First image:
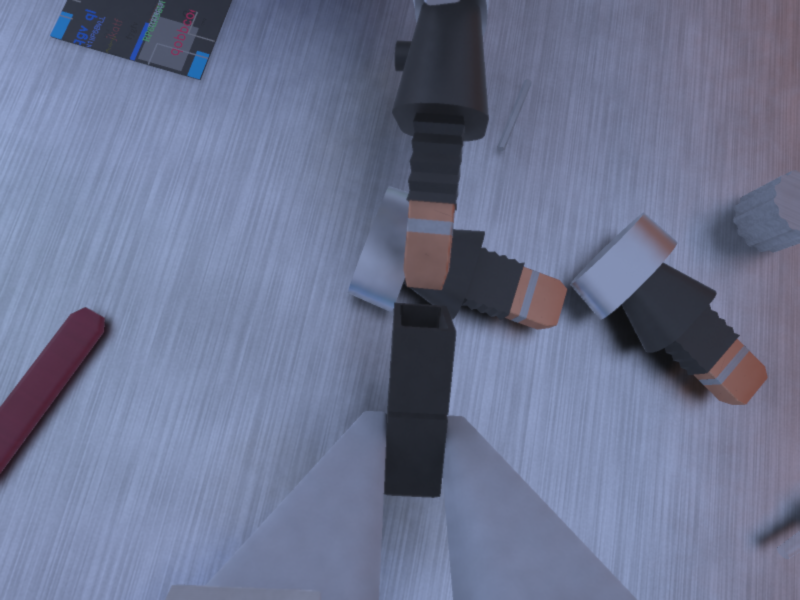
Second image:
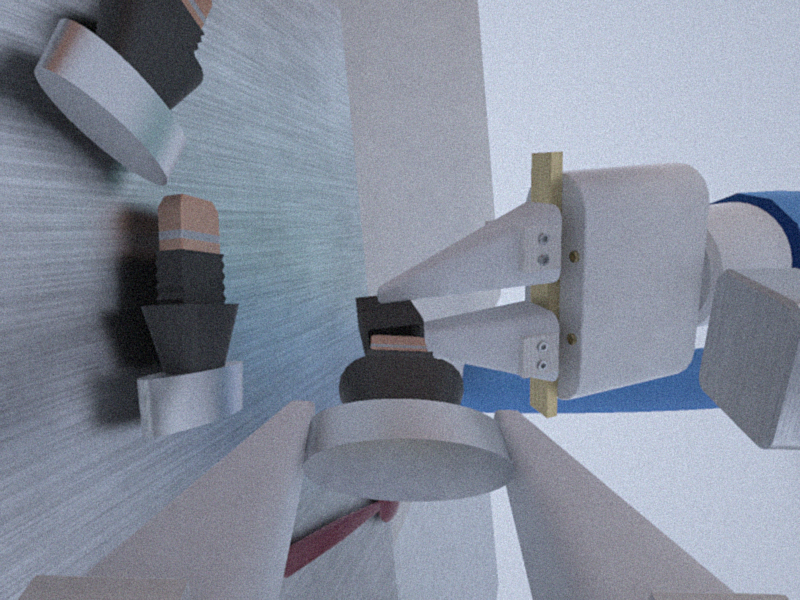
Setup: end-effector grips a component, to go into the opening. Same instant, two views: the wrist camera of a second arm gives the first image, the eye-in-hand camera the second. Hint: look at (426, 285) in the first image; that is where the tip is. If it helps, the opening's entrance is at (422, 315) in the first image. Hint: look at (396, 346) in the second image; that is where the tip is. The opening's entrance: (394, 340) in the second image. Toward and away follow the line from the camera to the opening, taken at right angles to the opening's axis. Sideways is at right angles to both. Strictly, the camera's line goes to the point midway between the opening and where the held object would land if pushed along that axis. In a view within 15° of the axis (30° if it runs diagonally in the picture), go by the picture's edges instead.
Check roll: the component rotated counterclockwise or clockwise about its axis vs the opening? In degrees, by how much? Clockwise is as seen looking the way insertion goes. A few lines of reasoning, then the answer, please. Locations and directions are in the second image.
Across its tip, its midline runs from (376, 345) to (417, 347)
Matched to the opening, that would run from (376, 347) to (417, 344)
So it's rolled about 8° clockwise
=> clockwise, 8°

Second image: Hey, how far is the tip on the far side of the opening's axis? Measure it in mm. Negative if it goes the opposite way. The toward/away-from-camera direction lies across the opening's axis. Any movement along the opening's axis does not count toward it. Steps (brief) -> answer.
The second image: tip at (396, 346), opening at (394, 340)
The first image: tip at (426, 285), opening at (422, 315)
Let g be the gap along the axis, d the offset away from the second image's camera, and s the offset to the right in the second image
s ≈ -0.2 mm
In the second image it looks 2.1 mm out along the axis: 0.37 g + 0.93 d = 2.1
In the first image it looks 6.4 mm out along the axis: 0.97 g - 0.1 d - 0.24 s = 6.4
Solving: g = 6.5 mm, d = -0.3 mm
=> -0.3

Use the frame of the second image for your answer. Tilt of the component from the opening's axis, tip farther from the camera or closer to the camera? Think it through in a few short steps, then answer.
If it were straight, the component would be seen about 22° from end-on
It's seen about 20° from end-on
Its rear end leans 22 - 20 = 2° closer to the camera, so its tip points farther from the camera
=> farther

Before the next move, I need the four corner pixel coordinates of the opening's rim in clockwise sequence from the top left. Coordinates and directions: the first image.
(400, 304), (440, 307), (448, 329), (401, 326)

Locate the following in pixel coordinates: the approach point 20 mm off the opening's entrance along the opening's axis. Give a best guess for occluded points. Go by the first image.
(430, 220)

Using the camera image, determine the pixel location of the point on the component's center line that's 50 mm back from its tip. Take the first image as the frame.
(450, 33)

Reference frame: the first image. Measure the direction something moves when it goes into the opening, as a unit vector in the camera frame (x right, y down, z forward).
[-0.07, 0.97, 0.23]

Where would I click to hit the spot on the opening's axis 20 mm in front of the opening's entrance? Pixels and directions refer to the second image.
(404, 363)

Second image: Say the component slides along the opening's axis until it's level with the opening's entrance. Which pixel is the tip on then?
(393, 339)

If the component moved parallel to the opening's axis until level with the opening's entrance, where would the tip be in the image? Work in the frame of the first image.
(423, 315)

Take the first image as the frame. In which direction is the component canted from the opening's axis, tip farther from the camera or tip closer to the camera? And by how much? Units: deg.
closer, 6°

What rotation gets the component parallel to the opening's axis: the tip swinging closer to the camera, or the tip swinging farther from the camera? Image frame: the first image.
farther
